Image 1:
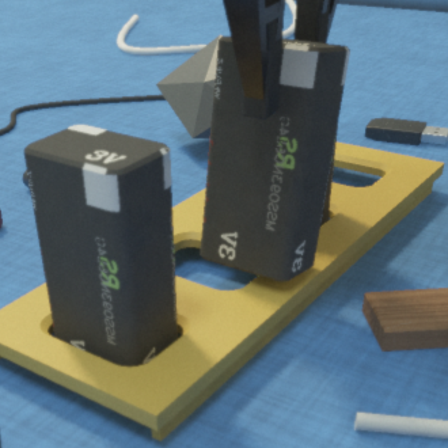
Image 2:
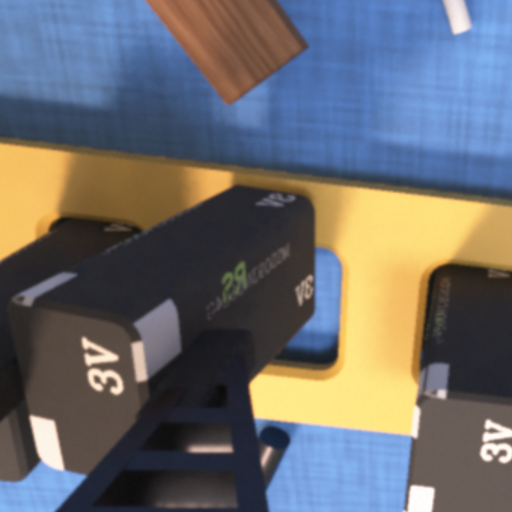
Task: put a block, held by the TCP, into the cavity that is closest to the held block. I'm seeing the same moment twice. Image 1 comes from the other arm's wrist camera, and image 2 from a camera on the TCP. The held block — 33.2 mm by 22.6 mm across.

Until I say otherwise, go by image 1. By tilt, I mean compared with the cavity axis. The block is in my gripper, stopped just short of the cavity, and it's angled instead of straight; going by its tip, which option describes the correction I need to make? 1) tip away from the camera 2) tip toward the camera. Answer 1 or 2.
1
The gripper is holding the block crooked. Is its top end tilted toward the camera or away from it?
away
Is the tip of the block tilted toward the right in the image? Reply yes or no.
no
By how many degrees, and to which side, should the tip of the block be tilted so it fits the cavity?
5° to the right
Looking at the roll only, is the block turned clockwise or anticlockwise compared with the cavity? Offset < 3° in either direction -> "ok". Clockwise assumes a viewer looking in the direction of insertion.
ok
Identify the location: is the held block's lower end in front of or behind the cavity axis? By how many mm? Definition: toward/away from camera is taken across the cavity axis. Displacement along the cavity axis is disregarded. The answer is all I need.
6.6 mm in front
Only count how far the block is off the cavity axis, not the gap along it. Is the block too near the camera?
Yes
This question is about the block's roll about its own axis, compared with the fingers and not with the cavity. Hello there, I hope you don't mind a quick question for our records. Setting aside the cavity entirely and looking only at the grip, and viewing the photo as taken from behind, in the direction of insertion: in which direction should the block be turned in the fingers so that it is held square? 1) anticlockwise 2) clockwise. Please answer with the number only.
1
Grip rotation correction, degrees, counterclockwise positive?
+6°
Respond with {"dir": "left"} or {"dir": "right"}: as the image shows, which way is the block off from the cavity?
{"dir": "right"}
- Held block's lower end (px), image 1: (256, 262)
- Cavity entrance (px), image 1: (207, 259)
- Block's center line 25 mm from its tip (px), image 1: (266, 185)
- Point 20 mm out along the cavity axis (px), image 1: (207, 203)
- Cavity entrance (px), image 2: (288, 311)
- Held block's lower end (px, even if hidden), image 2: (273, 253)
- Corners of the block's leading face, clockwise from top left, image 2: (231, 185), (313, 199), (313, 316), (237, 302)
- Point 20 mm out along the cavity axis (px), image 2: (265, 351)
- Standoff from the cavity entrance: 2.5 mm
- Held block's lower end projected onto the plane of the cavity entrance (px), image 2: (276, 249)
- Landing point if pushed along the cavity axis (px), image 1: (256, 268)
